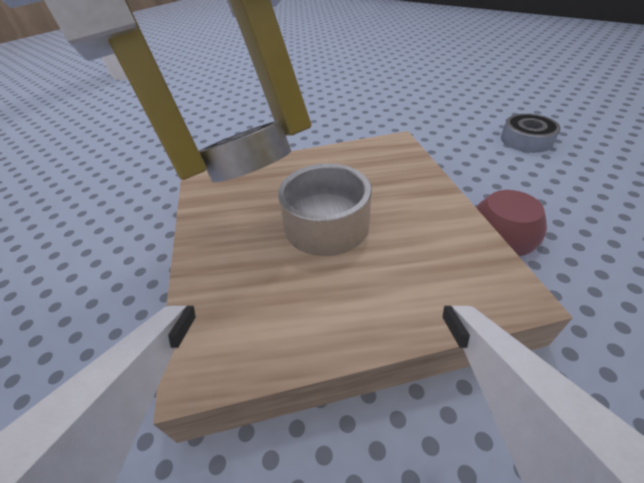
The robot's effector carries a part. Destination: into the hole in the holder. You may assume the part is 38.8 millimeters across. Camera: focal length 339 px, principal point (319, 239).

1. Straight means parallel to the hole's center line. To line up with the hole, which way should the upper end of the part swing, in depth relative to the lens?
Toward the lens
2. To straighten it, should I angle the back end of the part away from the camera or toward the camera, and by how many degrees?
Toward the camera, 22 degrees
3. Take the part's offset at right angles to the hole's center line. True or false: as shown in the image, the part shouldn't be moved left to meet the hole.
True
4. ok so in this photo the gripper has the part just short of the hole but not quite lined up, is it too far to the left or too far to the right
too far to the left
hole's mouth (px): (324, 188)
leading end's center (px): (251, 165)
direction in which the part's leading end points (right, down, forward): [0.32, 0.86, 0.40]
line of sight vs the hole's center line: 53°
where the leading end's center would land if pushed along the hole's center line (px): (258, 195)
